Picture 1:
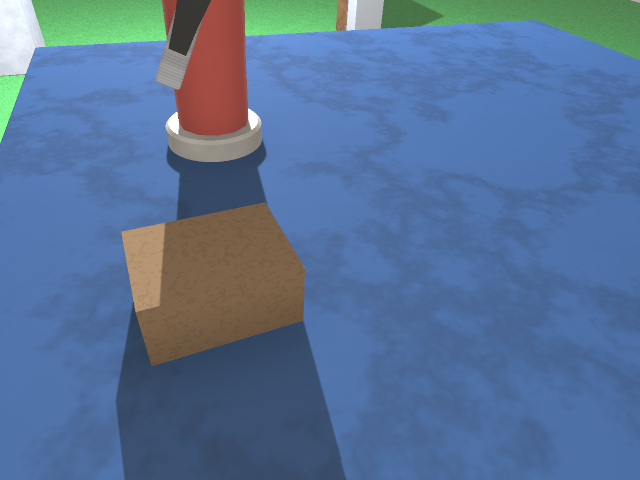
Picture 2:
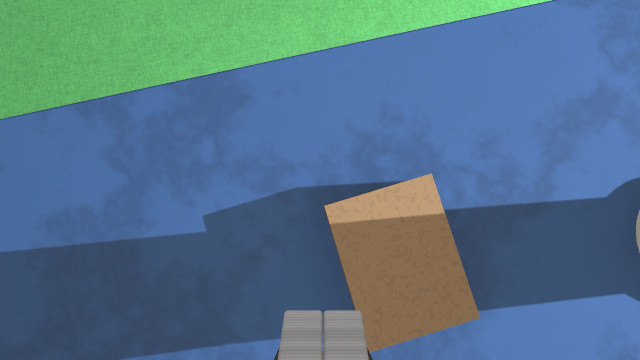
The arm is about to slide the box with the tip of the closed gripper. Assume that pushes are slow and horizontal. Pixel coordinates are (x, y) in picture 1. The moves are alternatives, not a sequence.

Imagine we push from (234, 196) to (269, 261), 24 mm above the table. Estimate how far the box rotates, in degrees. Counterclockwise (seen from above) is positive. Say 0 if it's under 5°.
-40

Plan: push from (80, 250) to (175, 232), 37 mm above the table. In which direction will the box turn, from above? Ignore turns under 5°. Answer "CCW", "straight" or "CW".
CW

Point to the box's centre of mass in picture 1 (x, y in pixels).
(213, 276)

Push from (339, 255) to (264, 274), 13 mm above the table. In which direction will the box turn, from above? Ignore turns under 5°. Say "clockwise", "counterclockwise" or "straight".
straight
